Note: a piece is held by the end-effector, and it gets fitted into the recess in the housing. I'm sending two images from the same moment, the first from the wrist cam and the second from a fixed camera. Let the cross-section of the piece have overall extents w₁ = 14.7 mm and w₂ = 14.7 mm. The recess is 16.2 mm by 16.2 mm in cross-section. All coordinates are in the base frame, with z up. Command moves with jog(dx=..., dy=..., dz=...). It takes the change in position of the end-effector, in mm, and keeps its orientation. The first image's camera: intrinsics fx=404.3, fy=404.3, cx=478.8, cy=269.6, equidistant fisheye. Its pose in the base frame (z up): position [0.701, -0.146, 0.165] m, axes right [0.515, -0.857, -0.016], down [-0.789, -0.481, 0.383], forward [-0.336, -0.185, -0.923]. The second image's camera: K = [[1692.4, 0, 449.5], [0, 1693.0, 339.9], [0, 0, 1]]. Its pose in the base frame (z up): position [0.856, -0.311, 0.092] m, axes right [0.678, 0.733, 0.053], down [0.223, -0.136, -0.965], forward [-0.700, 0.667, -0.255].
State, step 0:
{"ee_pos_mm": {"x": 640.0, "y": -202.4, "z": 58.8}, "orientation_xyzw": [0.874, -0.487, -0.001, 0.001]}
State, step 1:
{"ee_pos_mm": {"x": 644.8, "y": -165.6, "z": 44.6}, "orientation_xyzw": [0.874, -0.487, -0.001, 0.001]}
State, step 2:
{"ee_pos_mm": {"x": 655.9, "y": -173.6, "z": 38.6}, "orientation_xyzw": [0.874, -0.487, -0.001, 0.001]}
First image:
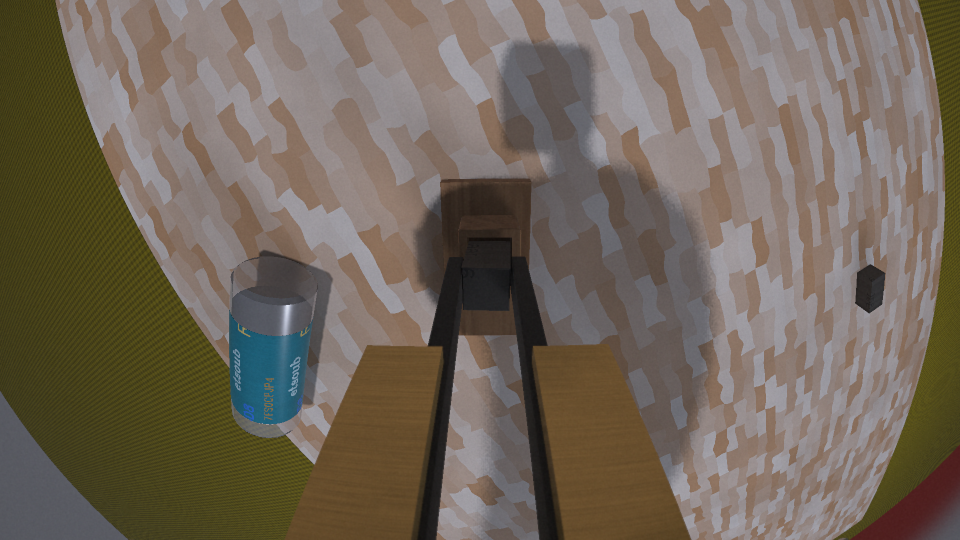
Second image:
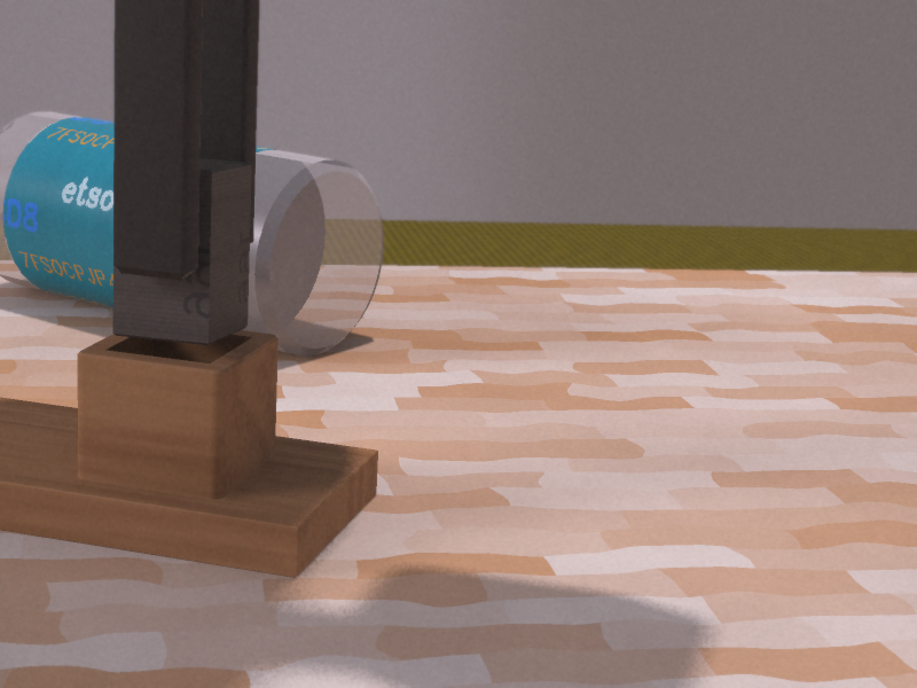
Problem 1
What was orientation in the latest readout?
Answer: [0.874, -0.487, -0.001, 0.001]
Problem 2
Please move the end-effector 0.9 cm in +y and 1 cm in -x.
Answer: jog(dx=-10.0, dy=9.0, dz=0.0)
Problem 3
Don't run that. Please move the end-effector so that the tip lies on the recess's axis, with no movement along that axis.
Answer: jog(dx=-0.1, dy=-0.1, dz=0.0)
